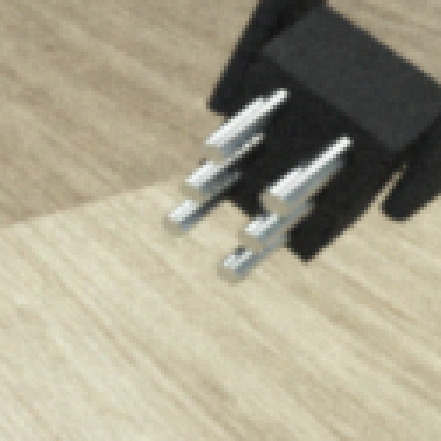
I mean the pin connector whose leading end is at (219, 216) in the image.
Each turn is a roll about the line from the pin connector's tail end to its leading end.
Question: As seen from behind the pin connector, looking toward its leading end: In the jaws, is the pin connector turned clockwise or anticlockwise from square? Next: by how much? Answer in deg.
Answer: anticlockwise, 7.6 deg

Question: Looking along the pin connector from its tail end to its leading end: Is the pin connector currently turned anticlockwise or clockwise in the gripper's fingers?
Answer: anticlockwise

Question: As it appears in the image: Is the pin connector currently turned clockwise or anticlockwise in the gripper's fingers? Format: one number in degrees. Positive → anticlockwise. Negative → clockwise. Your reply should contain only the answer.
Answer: -7.6
